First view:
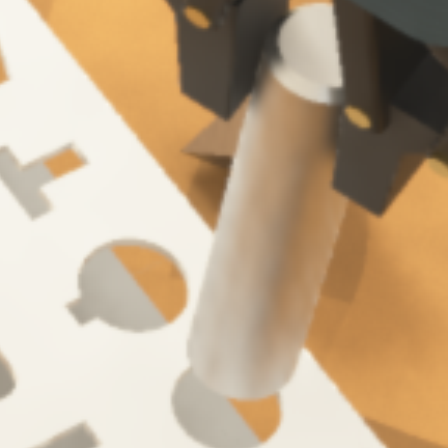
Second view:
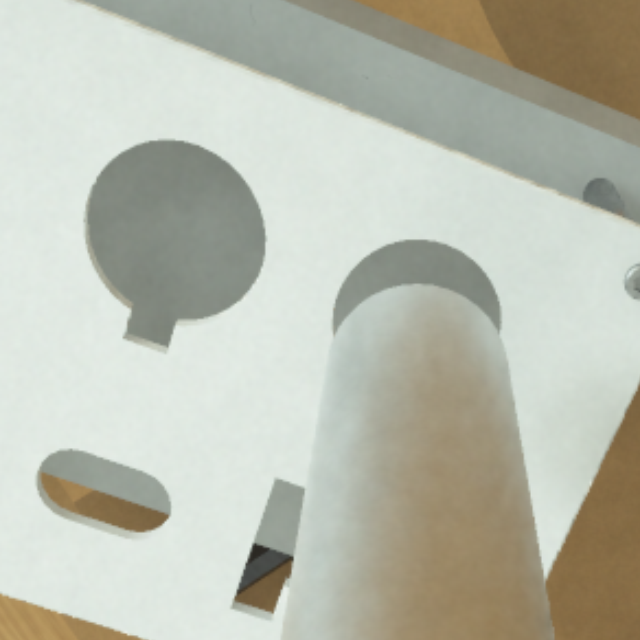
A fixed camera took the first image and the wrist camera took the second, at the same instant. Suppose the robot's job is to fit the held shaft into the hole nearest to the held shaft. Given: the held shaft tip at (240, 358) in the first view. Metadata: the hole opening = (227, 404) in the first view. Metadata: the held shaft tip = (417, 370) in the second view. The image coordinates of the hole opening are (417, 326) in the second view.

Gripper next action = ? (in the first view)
It's lined up and straight, so push it straight in.
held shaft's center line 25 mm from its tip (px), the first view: (261, 282)
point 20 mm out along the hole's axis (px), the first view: (243, 346)
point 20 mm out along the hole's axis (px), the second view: (417, 382)
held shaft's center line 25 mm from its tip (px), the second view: (417, 455)
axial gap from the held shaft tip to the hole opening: 16 mm
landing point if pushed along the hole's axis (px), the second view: (417, 326)
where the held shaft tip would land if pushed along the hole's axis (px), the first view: (227, 404)
